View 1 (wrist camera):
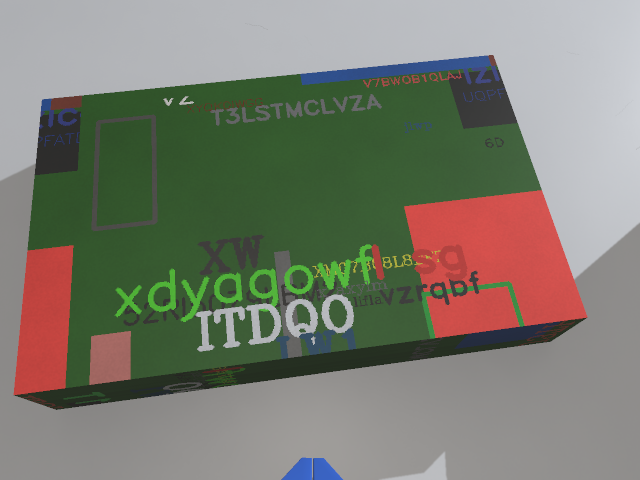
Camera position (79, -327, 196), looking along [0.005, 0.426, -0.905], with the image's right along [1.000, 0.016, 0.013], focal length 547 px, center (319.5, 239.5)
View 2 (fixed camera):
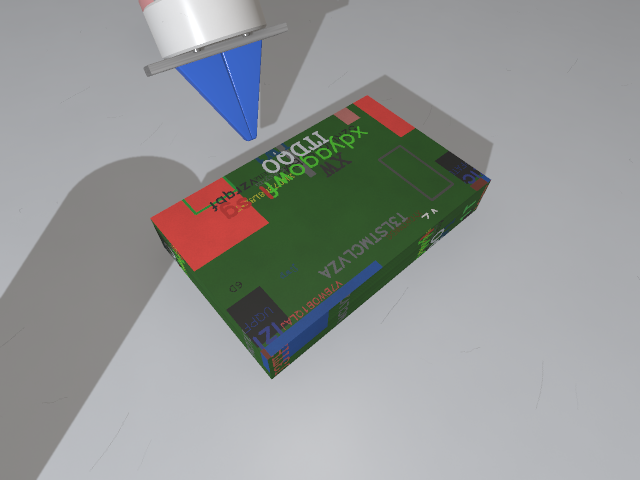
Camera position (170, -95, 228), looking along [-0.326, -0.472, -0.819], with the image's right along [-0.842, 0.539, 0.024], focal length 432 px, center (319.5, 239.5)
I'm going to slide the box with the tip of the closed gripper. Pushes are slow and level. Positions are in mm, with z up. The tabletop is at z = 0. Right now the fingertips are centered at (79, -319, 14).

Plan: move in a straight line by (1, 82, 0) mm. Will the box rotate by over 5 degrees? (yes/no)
yes
